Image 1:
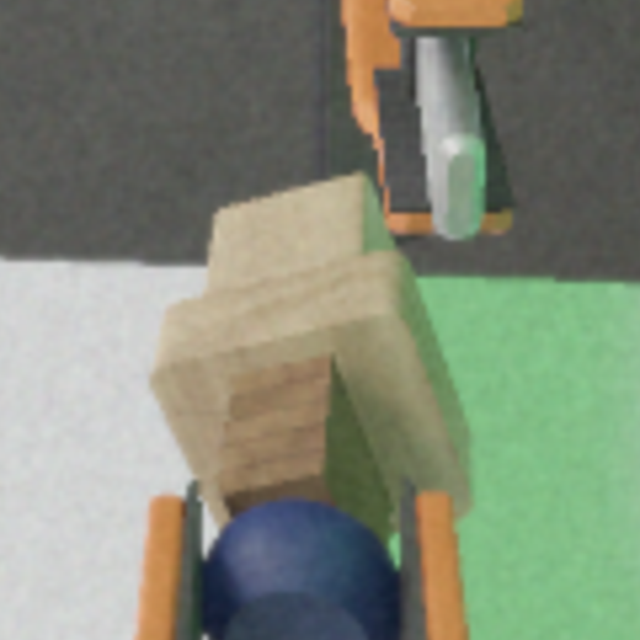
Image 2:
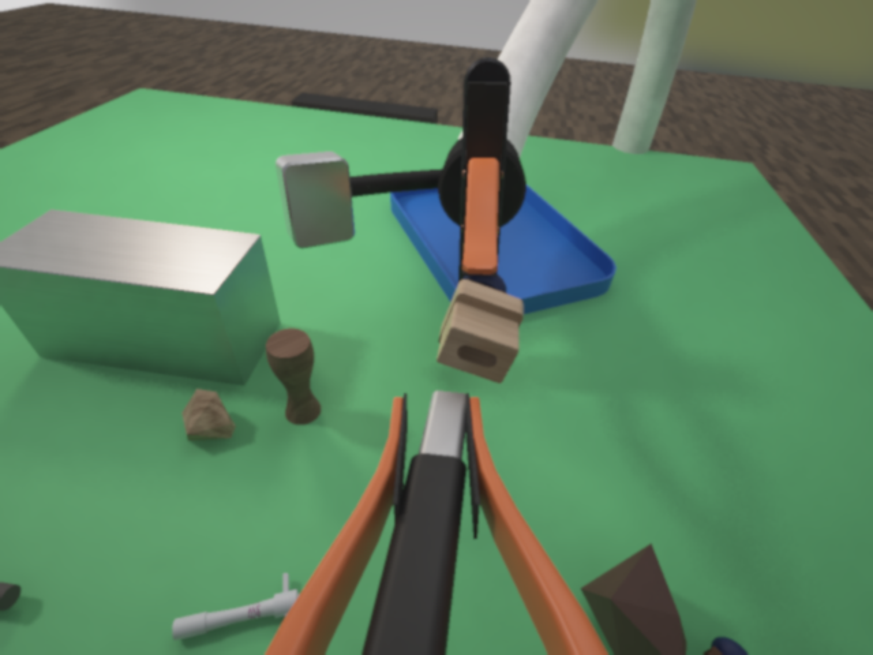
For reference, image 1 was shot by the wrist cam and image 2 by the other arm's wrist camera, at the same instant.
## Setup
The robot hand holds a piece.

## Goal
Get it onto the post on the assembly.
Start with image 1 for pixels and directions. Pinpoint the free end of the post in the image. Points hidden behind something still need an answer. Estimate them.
(460, 195)
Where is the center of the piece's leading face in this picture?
(327, 284)
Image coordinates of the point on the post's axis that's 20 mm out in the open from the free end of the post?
(476, 316)
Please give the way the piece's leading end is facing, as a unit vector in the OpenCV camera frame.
[0.05, -0.56, 0.82]
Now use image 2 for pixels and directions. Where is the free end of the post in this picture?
(451, 395)
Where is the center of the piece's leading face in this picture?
(476, 356)
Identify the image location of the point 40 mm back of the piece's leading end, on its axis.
(483, 293)
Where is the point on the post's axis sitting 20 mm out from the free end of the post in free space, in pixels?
(457, 360)
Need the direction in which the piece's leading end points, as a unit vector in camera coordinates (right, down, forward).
[-0.13, 0.56, -0.82]
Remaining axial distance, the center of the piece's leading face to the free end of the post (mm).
4.5 mm
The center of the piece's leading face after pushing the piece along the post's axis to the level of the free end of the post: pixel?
(476, 364)
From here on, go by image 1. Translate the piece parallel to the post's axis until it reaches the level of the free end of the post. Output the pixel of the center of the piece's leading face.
(326, 258)
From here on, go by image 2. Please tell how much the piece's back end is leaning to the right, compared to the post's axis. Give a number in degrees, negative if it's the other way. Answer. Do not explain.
-1
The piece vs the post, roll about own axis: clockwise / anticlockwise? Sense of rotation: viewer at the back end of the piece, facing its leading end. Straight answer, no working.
Anticlockwise
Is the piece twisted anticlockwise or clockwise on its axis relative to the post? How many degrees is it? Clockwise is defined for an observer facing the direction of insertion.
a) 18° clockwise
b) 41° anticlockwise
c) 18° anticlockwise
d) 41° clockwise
c
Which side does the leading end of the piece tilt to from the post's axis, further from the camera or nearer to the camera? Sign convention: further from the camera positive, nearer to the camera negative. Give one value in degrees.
+3
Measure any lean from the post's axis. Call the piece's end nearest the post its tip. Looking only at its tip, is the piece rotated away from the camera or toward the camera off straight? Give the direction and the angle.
Away from the camera, 3°
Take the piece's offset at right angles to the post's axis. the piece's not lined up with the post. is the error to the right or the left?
to the right
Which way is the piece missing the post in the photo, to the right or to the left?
It's missing it to the right.
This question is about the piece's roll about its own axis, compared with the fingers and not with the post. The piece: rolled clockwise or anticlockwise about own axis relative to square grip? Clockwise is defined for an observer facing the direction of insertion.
Anticlockwise
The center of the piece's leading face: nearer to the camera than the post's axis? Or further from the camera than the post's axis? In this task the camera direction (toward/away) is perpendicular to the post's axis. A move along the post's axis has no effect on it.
Nearer
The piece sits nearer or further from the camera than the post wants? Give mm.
Nearer, 13.7 mm.
